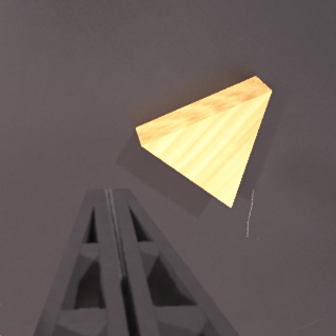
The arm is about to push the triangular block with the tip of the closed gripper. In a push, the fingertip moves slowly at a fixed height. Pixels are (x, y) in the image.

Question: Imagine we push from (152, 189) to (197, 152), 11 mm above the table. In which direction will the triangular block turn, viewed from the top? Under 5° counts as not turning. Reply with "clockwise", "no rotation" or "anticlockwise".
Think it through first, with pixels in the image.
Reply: In the image, it goes mostly right.
The center of mass is at (208, 140).
The push's line passes through the center of mass.
Pushing right, through the center of mass, slides it with almost no turn.
Answer: no rotation
